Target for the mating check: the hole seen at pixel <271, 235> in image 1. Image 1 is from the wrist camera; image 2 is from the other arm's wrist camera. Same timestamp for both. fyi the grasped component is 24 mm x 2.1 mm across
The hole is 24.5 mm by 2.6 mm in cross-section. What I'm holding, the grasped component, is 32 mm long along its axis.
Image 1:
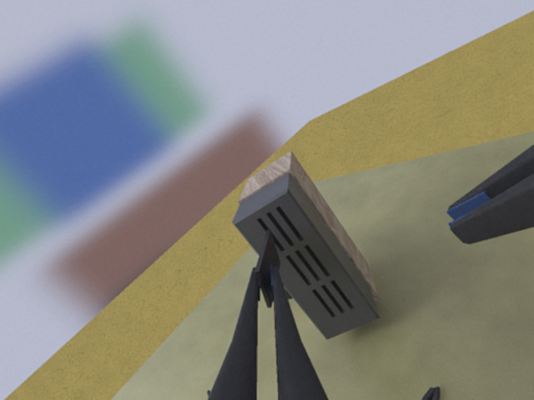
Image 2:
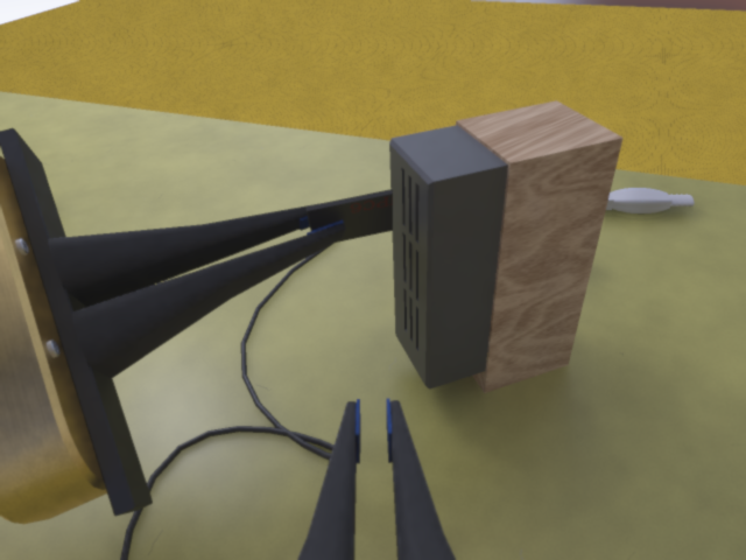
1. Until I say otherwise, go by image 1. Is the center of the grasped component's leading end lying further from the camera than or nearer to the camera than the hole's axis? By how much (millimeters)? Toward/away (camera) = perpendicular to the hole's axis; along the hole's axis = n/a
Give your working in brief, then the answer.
Image 1: leading end at (274, 246), hole at (271, 235)
Image 2: leading end at (392, 210), hole at (403, 198)
Let g be the gap along the axis, d the offset away from image 1's camera, and s the offset to the right in image 1
s ≈ 2.5 mm
In image 1 it looks 6.1 mm out along the axis: 0.5 g + 0.87 d - 0.01 s = 6.1
In image 2 it looks 5.3 mm out along the axis: 0.94 g + 0.32 d - 0.09 s = 5.3
Solving: g = 4.3 mm, d = 4.6 mm
=> Further, 4.6 mm
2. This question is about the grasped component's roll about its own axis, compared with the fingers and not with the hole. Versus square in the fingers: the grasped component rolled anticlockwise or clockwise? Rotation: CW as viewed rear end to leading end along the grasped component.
Anticlockwise
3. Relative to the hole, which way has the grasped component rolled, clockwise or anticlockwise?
Clockwise
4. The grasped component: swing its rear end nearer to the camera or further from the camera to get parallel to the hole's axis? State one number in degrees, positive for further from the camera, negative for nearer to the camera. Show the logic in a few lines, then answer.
If it were straight, the grasped component would be seen about 32° from end-on
It's seen about 41° from end-on
Its rear end leans 41 - 32 = 9° further from the camera, so its leading end points nearer to the camera
=> -9
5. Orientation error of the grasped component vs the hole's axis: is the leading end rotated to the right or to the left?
Right
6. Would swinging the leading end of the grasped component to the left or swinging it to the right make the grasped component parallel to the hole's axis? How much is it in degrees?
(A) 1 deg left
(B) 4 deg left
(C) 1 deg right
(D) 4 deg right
B
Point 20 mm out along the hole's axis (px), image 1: (267, 254)
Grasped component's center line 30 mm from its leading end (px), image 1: (264, 287)
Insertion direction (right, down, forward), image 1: [0.09, -0.39, 0.92]
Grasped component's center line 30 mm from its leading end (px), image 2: (315, 226)
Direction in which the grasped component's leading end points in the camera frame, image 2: [0.97, -0.21, 0.10]
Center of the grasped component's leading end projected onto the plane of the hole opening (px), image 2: (402, 208)
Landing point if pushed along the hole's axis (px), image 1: (274, 242)
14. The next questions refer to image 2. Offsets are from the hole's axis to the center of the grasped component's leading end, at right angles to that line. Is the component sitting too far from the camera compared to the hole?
Yes
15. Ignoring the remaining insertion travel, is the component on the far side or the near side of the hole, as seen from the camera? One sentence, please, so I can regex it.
It is on the far side.
